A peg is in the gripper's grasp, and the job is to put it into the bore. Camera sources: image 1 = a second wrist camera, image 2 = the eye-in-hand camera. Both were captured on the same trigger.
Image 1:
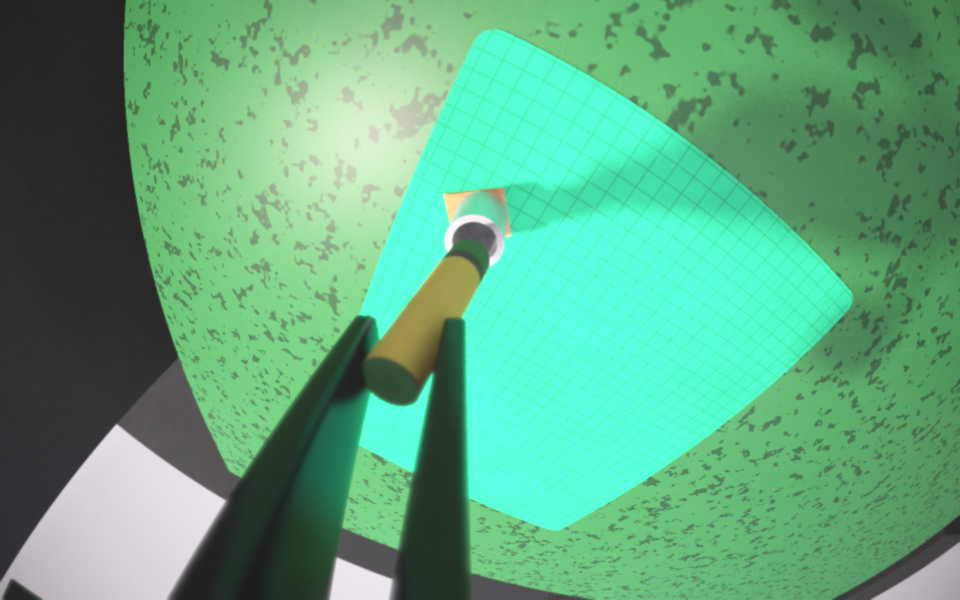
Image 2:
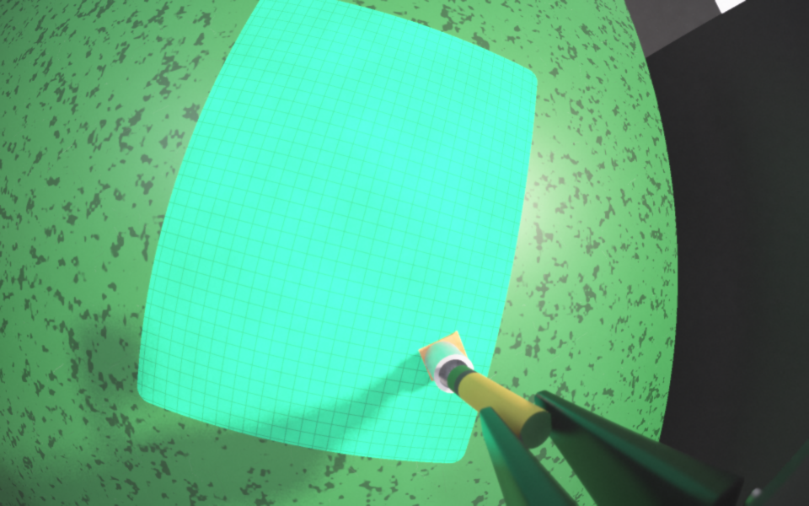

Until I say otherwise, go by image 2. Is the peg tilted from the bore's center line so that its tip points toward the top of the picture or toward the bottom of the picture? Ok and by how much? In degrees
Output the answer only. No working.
2° down
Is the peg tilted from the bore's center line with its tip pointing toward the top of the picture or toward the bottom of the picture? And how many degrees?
2° down
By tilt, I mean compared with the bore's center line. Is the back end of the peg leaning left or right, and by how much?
Right, 9°
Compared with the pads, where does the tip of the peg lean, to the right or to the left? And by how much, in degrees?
14° left
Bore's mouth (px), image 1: [474, 242]
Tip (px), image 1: [469, 259]
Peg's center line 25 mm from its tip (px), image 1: [446, 293]
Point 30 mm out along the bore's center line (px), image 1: [464, 280]
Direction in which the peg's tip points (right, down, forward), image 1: [0.26, -0.52, 0.81]
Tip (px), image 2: [460, 379]
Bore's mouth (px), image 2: [454, 374]
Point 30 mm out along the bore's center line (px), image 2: [469, 394]
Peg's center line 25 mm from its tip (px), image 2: [483, 394]
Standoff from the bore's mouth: 12 mm
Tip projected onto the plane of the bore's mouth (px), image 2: [454, 372]
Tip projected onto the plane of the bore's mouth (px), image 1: [472, 245]
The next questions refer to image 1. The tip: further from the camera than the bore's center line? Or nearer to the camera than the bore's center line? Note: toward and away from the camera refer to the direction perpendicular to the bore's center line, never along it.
Further
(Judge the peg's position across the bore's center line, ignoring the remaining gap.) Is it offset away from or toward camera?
Away
